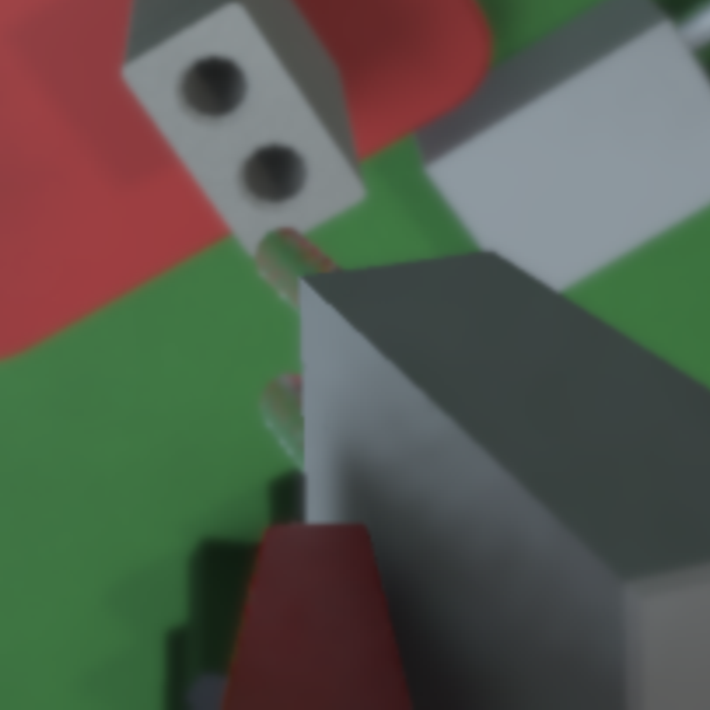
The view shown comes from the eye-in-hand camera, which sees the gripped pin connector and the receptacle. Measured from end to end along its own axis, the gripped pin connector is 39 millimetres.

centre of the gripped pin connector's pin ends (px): (284, 328)
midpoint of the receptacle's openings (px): (245, 134)
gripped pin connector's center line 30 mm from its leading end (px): (592, 661)
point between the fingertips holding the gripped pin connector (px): (539, 569)
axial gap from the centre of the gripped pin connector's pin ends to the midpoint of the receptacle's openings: 22.7 mm
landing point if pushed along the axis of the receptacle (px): (266, 133)
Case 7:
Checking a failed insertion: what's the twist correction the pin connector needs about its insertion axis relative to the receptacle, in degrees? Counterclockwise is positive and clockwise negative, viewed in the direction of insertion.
32°
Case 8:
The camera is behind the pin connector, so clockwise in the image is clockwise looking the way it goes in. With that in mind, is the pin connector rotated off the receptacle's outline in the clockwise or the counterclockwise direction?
It's rotated off in the clockwise direction.
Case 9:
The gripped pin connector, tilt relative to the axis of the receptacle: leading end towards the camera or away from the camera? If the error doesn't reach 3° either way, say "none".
away
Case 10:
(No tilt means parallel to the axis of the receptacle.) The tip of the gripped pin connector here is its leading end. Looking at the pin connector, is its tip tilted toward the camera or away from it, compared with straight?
away
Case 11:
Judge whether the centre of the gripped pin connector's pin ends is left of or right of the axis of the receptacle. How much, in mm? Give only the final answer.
right, 1.5 mm
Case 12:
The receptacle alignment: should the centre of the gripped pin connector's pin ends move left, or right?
left
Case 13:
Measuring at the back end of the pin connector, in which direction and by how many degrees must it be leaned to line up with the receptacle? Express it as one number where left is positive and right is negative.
+17°
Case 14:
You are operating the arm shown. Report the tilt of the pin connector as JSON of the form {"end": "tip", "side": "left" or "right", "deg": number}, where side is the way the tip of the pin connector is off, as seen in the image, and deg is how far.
{"end": "tip", "side": "left", "deg": 17}
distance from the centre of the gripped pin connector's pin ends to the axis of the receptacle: 1.5 mm
